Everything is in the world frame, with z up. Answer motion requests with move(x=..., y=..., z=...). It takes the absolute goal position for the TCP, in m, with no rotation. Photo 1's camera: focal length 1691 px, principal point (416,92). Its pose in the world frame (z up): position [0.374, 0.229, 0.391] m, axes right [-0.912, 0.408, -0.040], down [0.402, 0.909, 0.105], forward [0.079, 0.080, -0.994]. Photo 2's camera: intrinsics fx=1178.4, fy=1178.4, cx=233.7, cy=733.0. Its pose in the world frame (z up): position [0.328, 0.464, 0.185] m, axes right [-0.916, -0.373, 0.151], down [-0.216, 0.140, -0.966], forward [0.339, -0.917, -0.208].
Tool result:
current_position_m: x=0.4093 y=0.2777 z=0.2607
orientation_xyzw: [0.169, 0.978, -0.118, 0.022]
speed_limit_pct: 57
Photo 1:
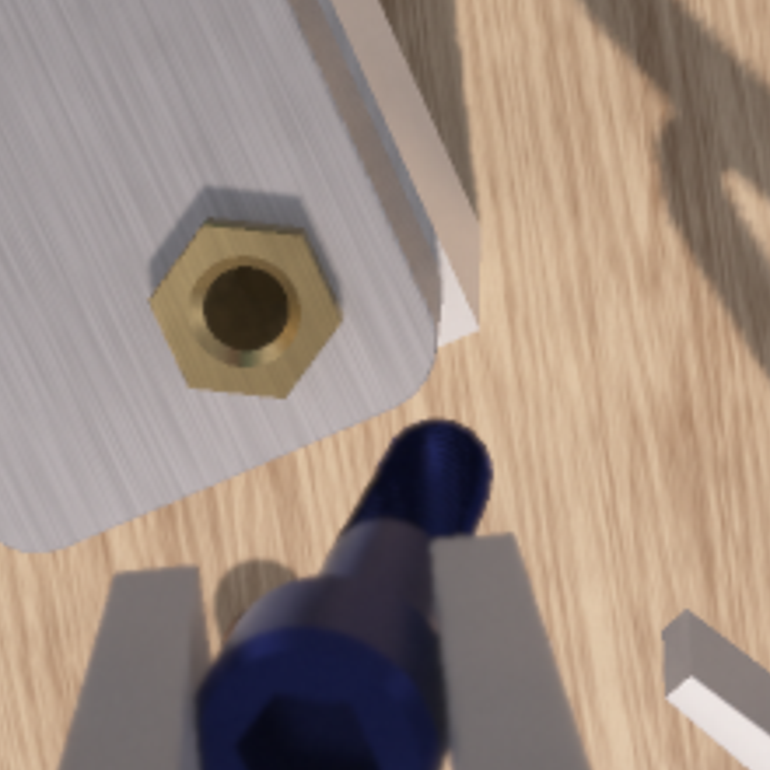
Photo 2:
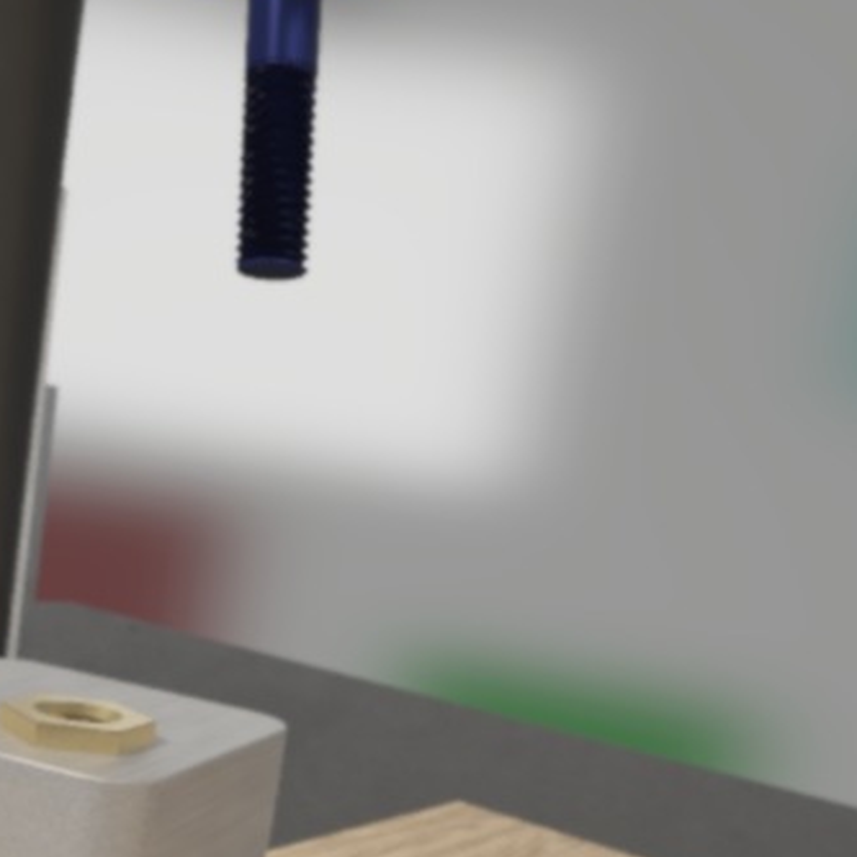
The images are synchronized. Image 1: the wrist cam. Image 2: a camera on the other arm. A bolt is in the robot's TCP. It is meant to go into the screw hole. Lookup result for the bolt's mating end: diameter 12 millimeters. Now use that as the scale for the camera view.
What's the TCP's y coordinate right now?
0.2777
